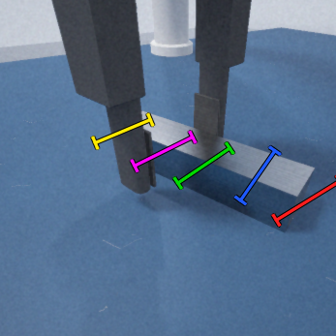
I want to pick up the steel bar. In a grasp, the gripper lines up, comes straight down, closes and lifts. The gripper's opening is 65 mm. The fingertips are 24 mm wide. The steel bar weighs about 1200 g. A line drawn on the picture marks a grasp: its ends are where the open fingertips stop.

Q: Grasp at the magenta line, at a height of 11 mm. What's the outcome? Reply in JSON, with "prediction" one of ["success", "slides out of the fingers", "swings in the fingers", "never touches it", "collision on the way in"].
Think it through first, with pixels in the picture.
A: Open fingertips: [134, 165] and [192, 137]
Way in: clear.
The fingers overlap it by 19 mm from their tips.
Width at the pads: 37 mm
Once gripped, the pads press on it about 5° from head-on.
Weight: about 1200 g
Center of mass: [200, 161], 36 mm horizontally from the middle of where it's gripped
That's more twist than the pads can resist.
Answer: {"prediction": "swings in the fingers"}
